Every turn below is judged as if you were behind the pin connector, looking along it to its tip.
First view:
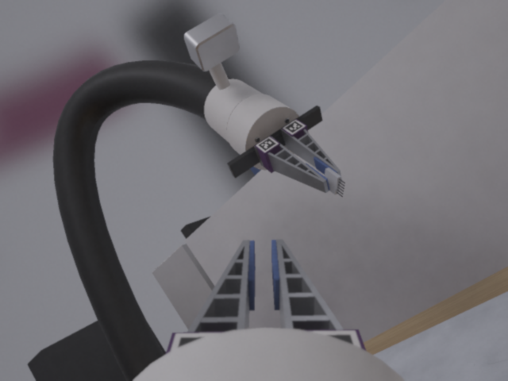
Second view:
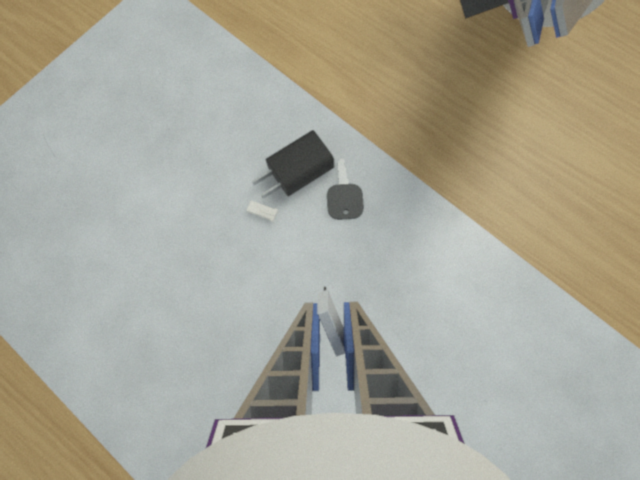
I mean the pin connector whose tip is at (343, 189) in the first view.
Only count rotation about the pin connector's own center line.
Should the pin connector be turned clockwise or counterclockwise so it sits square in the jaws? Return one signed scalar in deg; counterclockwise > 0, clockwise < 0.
-19
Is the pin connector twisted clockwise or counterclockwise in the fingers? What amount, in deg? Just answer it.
19° counterclockwise
